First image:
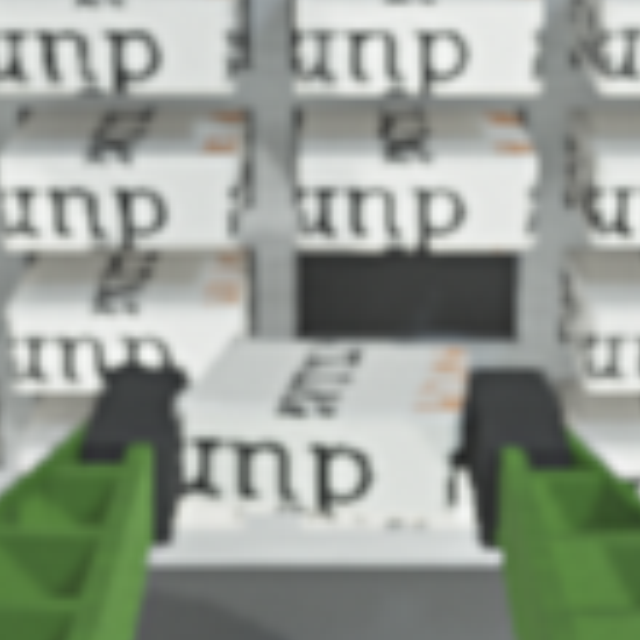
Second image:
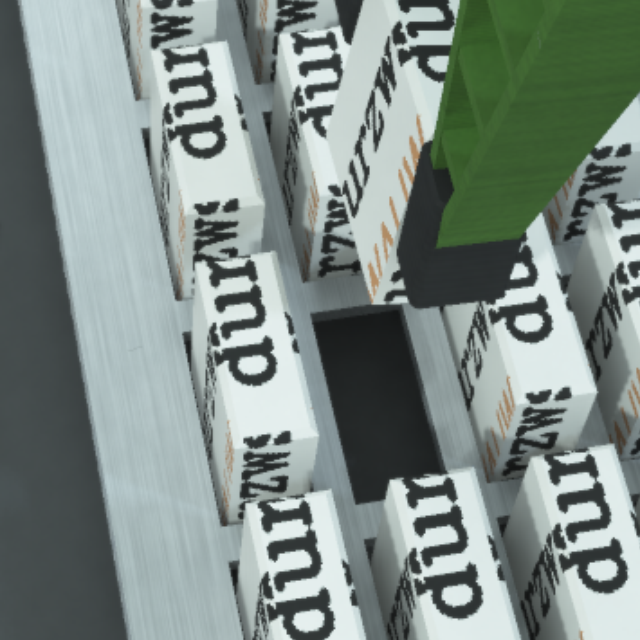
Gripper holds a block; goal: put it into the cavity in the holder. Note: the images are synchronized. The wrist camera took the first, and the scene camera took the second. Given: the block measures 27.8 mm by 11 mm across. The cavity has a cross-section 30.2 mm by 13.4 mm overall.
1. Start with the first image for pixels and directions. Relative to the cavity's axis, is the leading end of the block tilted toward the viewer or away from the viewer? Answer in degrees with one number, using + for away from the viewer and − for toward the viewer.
8

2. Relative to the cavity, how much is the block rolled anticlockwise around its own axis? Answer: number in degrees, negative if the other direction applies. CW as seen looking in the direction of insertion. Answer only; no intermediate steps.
-1

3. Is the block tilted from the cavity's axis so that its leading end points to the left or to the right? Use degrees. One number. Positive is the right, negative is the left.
6

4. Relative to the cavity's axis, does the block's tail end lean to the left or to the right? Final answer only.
Left

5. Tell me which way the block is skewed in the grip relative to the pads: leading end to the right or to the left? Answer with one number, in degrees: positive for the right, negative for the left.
6

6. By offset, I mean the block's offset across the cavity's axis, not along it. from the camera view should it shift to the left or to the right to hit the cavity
to the right
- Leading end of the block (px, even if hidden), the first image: (347, 390)
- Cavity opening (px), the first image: (407, 295)
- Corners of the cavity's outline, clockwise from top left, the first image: (293, 247), (523, 246), (519, 342), (295, 343)
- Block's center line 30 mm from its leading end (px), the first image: (317, 457)
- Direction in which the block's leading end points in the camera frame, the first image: [0.10, -0.23, 0.97]
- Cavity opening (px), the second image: (378, 399)
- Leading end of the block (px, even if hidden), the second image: (387, 220)
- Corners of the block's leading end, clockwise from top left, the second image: (332, 144), (398, 142), (445, 299), (376, 302)
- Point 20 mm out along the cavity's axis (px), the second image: (393, 330)
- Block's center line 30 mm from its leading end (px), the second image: (441, 58)
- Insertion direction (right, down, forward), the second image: [-0.06, 0.52, 0.85]
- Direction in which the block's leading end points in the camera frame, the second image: [-0.17, 0.62, 0.76]
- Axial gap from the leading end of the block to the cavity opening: 34 mm
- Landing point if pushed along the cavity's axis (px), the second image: (363, 348)
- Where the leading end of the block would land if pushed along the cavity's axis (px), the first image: (346, 297)

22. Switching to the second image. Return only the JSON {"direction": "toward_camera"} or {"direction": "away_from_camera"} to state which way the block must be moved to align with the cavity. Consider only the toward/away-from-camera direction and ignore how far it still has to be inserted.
{"direction": "toward_camera"}
